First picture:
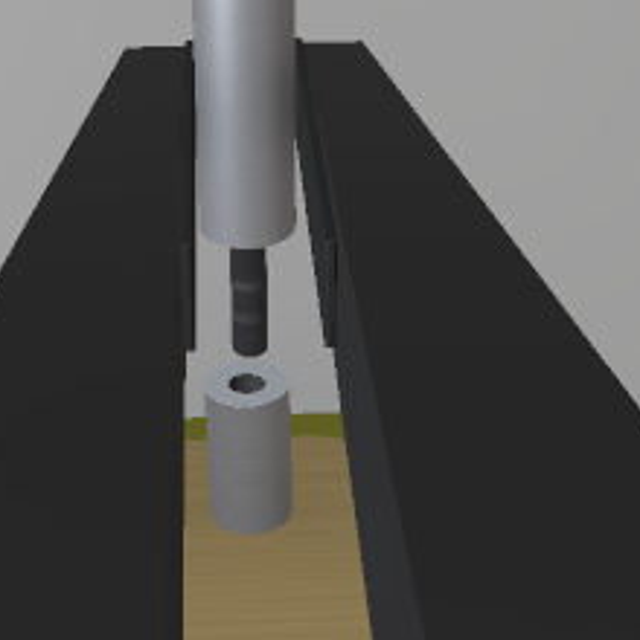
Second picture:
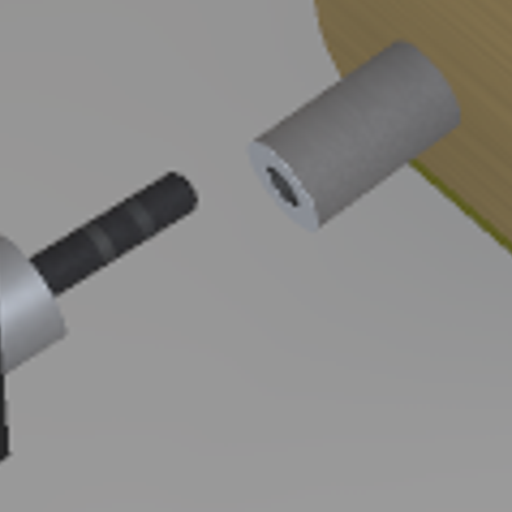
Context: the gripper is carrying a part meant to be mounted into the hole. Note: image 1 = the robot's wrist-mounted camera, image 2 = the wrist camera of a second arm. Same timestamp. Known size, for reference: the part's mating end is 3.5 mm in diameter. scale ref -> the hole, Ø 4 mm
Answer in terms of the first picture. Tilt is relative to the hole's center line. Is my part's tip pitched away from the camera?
Yes.
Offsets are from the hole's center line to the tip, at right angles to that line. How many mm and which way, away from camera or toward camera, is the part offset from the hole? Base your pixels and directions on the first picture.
6.9 mm toward the camera.
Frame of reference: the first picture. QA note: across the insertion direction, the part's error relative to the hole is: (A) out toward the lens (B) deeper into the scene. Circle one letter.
A
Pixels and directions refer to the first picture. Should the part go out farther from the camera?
Yes
